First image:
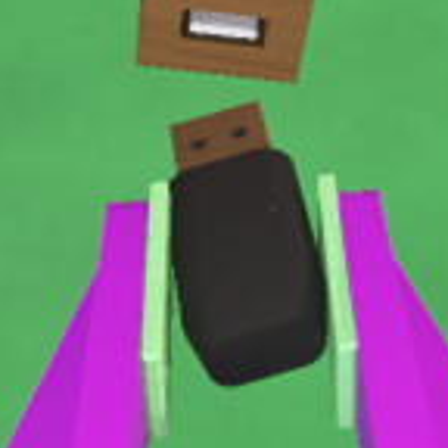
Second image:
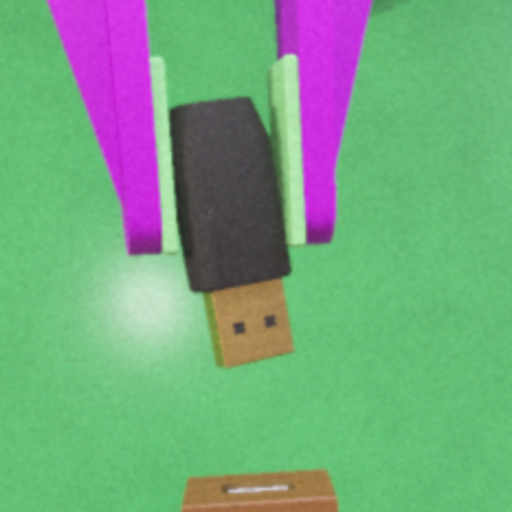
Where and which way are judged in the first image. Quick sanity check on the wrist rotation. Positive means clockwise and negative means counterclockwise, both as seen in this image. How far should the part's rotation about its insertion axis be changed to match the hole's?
23°
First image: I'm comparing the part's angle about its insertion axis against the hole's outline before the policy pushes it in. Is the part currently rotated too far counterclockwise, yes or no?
Yes.
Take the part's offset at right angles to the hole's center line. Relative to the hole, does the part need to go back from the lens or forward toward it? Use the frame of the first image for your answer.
Forward toward the lens, 2.1 mm.
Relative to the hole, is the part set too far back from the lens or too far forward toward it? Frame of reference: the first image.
Too far back from the lens, 2.1 mm.
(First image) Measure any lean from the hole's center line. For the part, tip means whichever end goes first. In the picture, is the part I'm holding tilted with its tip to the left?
Yes
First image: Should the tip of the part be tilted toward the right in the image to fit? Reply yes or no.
yes
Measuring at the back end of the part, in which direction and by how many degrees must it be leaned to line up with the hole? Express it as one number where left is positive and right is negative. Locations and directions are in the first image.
+7°
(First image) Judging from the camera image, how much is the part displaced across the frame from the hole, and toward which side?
1.2 mm toward the left
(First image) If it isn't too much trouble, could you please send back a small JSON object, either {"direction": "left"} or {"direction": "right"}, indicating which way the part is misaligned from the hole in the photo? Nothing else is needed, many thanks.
{"direction": "left"}
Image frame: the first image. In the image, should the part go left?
No
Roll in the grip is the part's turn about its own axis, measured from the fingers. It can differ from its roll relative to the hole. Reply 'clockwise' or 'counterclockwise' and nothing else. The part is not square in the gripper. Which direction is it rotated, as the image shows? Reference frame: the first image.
counterclockwise
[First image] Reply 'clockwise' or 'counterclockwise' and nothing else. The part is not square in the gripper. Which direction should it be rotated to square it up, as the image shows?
clockwise
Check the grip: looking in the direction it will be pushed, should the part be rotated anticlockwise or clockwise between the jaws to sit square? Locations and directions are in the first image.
It should be rotated clockwise between the jaws.
